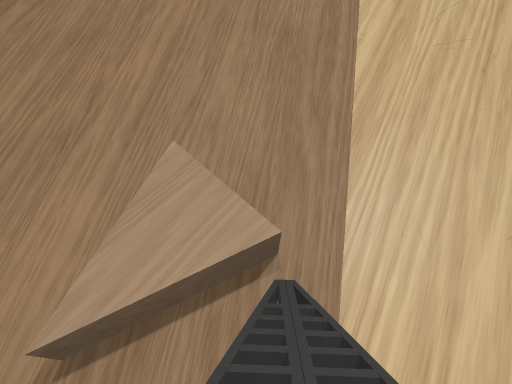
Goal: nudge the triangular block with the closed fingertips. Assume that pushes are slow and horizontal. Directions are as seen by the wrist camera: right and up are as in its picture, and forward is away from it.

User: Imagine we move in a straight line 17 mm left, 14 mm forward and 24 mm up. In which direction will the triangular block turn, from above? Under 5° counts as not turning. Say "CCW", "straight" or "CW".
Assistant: CCW

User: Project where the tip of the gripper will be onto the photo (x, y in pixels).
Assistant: (240, 218)

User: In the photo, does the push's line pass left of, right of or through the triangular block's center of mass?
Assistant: Right of it

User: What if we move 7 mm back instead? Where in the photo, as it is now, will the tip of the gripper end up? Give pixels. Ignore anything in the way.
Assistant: (286, 292)

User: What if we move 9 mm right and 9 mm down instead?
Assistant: (309, 309)

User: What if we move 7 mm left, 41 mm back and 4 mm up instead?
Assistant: (270, 314)

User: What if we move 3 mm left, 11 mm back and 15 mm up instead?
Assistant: (278, 251)

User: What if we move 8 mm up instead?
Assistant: (284, 265)
